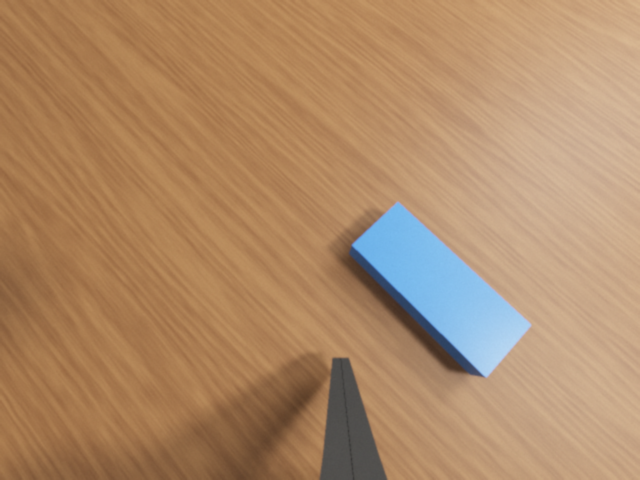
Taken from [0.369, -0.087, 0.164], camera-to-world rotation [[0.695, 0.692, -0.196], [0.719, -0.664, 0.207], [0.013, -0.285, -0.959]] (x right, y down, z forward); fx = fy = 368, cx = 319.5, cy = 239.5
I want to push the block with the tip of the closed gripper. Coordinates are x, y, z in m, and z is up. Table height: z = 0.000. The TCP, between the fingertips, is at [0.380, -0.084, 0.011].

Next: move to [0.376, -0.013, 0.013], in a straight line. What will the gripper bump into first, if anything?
The block

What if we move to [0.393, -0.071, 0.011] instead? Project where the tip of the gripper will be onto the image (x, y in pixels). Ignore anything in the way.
[386, 366]
